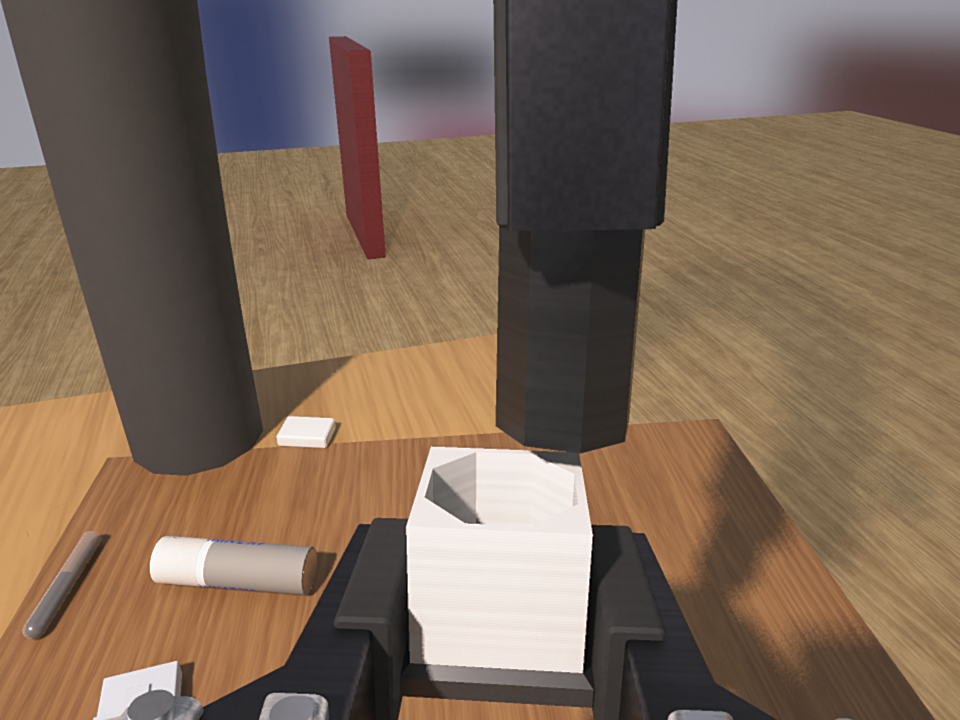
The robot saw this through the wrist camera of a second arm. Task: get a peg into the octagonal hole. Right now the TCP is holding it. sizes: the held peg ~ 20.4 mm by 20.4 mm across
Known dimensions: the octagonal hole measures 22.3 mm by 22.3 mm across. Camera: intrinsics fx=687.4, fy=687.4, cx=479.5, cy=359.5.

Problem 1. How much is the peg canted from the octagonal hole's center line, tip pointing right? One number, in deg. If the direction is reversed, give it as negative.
0
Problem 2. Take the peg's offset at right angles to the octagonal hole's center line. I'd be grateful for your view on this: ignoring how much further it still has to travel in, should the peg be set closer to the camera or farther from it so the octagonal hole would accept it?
closer
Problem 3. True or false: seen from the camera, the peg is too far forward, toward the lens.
False
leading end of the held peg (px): [563, 423]
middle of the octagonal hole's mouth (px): [502, 485]
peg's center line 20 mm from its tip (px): [569, 303]
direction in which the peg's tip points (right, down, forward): [-0.01, 0.95, 0.31]
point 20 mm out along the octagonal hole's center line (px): [504, 359]
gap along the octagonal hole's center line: 5.9 mm
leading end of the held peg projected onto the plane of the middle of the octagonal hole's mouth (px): [561, 456]
